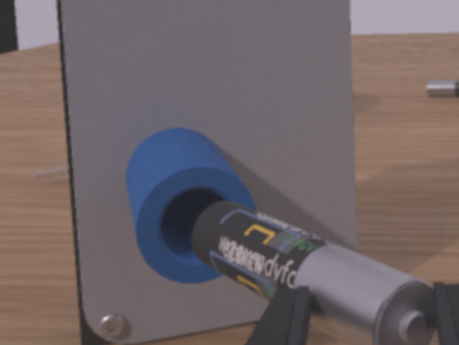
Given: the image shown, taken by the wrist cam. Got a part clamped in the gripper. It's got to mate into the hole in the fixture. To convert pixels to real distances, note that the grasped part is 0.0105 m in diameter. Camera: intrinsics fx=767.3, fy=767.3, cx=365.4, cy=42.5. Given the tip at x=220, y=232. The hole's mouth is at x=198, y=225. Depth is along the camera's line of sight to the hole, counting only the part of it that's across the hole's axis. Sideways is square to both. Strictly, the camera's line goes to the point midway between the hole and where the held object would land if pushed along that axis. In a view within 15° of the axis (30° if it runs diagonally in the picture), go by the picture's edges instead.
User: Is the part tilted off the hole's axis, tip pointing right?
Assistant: no

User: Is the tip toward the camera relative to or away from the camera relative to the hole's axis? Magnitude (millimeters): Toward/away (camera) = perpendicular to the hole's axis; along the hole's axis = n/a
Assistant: toward, 2 mm

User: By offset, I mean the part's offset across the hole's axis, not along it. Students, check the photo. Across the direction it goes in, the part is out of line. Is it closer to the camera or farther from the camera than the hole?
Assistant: Closer

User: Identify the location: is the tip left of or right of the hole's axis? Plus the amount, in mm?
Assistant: right, 3 mm

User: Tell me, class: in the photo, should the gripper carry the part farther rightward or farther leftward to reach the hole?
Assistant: It should carry it farther leftward.

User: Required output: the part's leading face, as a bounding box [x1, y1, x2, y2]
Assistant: [191, 201, 247, 264]

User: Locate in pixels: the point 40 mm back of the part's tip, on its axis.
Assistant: x=385, y=313

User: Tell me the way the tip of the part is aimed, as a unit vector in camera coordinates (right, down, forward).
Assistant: [-0.64, -0.05, 0.76]

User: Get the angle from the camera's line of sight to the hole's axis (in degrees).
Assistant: 20 degrees

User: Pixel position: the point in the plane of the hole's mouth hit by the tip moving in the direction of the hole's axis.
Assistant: x=207, y=208
